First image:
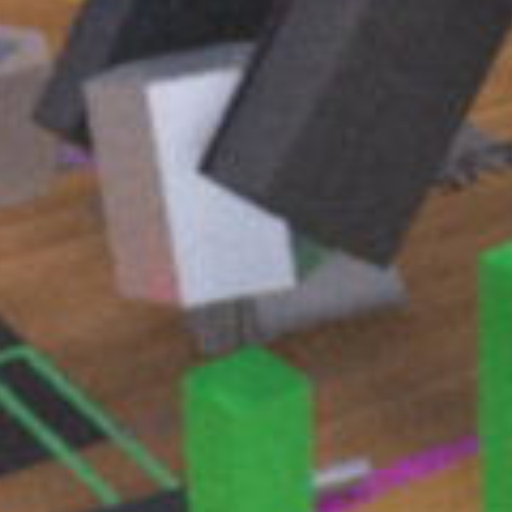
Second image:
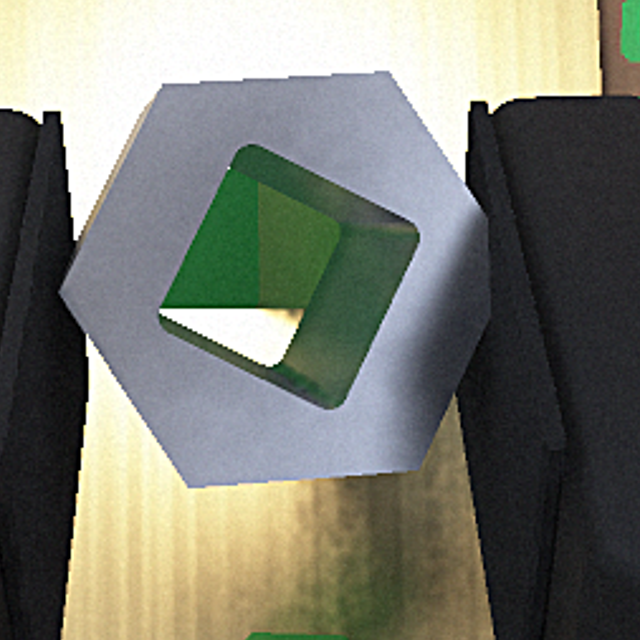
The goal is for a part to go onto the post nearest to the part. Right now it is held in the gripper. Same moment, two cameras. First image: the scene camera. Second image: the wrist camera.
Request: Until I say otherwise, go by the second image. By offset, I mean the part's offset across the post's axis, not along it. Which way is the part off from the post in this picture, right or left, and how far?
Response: Right, 5.1 mm
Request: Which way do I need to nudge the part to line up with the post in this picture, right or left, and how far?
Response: Left, 5.1 mm
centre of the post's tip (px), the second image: [189, 239]
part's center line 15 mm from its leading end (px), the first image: [204, 132]
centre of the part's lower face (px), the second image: [239, 262]
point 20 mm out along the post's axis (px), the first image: [238, 200]
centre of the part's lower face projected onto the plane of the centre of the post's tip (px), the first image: [231, 352]
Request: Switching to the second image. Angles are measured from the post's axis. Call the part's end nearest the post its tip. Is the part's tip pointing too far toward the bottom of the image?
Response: No
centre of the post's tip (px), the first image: [245, 378]
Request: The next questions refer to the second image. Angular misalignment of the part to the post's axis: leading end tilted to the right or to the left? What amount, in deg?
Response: left, 17°
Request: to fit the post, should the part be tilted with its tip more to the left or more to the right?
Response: right
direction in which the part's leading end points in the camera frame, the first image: [0.16, 0.98, 0.11]
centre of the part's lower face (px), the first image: [228, 278]
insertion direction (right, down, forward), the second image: [0.21, 0.13, 0.97]
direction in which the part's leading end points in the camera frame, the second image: [-0.09, 0.08, 0.99]
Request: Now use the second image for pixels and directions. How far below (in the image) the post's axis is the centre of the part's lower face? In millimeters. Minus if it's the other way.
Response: 1.8
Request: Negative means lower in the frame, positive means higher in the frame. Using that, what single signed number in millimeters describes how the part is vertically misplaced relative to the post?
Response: -1.8 mm
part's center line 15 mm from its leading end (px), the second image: [271, 271]
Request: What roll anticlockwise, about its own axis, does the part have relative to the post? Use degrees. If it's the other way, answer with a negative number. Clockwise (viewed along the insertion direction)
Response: -27
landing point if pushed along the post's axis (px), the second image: [263, 265]
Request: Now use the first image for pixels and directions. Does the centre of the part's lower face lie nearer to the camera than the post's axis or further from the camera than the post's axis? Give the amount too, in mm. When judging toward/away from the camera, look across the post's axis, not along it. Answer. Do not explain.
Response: further, 5.2 mm
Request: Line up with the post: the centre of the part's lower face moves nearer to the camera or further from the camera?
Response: nearer
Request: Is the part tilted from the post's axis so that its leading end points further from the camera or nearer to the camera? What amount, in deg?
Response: nearer, 16°
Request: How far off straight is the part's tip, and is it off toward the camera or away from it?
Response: 16°, toward the camera
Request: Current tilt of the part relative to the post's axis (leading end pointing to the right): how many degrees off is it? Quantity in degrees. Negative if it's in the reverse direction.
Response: 7
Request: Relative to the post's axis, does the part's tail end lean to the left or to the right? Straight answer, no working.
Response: left
